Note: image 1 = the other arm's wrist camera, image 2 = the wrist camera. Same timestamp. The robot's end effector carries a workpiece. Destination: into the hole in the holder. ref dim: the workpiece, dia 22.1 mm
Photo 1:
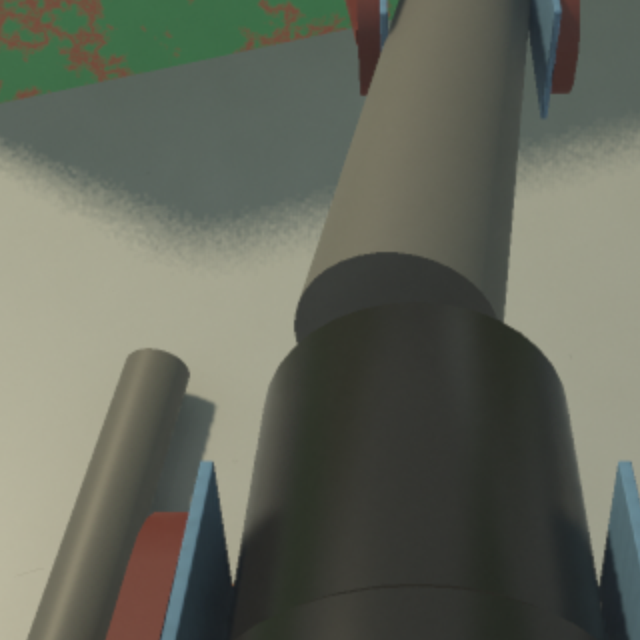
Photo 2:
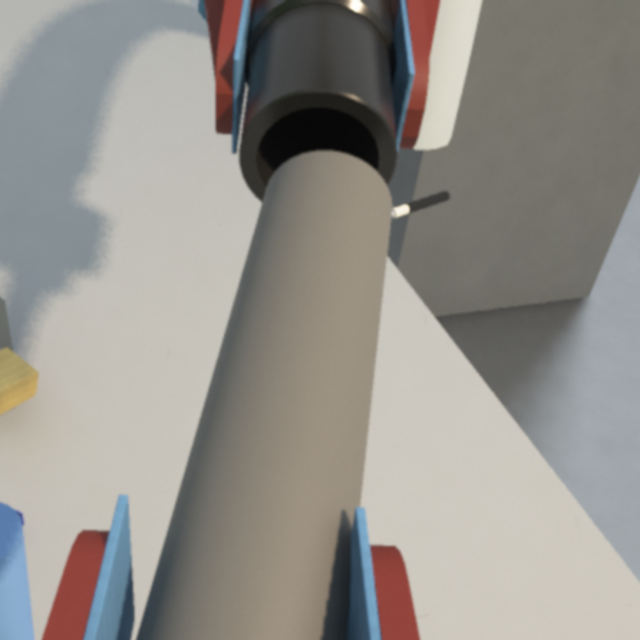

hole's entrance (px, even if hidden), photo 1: [416, 421]
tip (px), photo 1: [397, 338]
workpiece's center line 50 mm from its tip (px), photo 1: [442, 115]
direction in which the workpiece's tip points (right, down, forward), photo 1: [-0.12, 0.61, -0.79]
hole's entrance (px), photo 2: [317, 161]
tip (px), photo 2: [327, 206]
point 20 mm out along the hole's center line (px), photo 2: [315, 233]
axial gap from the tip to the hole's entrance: 12.8 mm
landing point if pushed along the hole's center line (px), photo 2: [328, 162]
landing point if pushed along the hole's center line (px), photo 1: [395, 420]
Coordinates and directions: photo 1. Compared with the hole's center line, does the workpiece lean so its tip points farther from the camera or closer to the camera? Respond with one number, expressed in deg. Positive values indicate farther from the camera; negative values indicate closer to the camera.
1
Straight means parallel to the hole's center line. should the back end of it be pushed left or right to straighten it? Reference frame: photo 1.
left
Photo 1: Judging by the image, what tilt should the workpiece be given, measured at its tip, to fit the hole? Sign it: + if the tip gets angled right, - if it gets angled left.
7°
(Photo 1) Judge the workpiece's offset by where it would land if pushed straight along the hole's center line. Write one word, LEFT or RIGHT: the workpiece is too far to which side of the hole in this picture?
LEFT
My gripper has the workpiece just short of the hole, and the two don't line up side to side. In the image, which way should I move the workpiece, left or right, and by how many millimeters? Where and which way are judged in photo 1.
Right, 2.0 mm
